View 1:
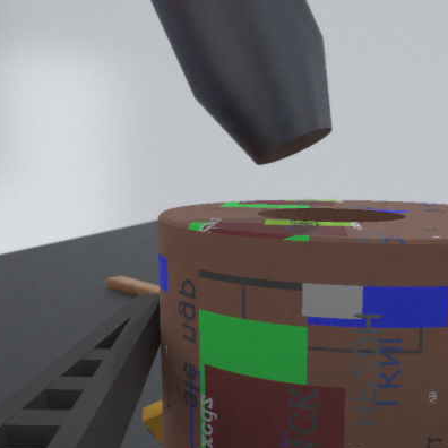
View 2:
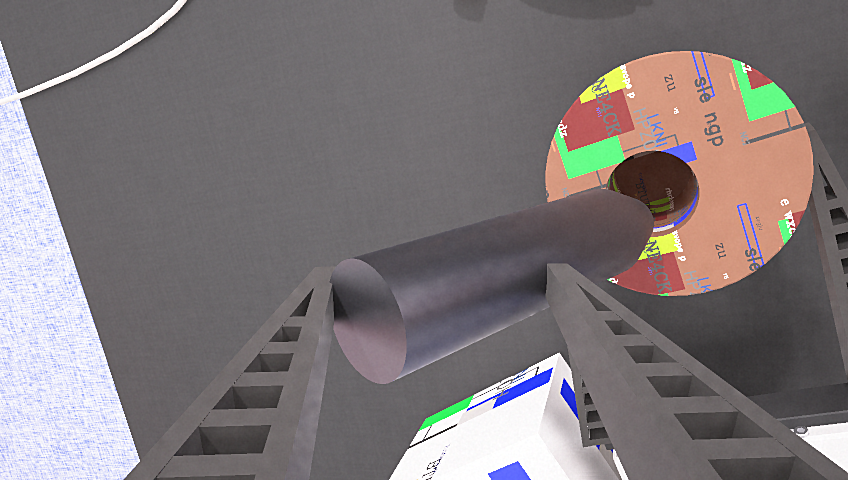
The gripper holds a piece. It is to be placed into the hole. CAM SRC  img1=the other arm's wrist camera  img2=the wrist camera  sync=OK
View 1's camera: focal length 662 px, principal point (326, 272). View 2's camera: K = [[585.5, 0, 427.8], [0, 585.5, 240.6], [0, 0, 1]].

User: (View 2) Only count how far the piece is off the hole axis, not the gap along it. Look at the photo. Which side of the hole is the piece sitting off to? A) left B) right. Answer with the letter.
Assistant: A
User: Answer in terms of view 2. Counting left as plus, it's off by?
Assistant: 5.1 mm
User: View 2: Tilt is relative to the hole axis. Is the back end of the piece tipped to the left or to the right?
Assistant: left
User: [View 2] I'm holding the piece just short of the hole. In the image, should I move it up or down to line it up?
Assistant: up
